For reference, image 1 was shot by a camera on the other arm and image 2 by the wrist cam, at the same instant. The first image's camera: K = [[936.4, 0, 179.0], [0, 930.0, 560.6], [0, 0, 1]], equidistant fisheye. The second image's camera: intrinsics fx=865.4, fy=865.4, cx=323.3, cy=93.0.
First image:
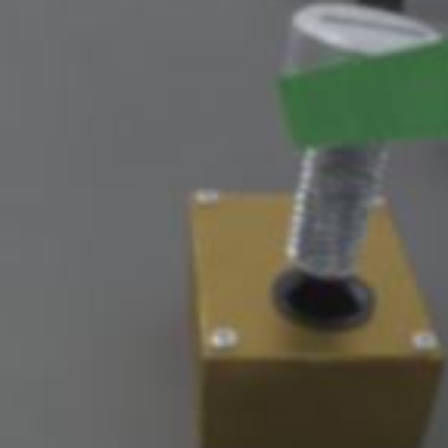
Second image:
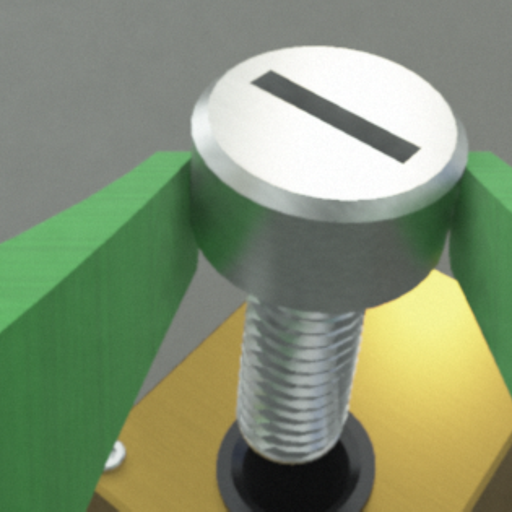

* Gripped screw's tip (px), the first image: (322, 259)
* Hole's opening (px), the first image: (324, 294)
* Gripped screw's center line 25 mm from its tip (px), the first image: (340, 180)
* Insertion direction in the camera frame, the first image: [-0.02, 0.61, 0.80]
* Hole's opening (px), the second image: (296, 461)
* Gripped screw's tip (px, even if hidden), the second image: (290, 416)
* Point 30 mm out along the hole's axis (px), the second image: (293, 357)
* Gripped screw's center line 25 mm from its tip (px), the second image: (303, 325)
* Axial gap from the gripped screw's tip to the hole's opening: 11 mm
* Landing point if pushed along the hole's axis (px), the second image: (291, 452)
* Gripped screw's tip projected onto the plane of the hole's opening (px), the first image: (317, 292)

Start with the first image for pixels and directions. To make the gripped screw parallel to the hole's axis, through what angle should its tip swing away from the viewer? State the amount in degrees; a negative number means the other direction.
4

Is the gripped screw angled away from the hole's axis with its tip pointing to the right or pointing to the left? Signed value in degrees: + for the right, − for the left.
-4

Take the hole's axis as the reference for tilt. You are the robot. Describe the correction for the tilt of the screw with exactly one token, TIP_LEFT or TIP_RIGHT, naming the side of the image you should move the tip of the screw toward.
TIP_RIGHT
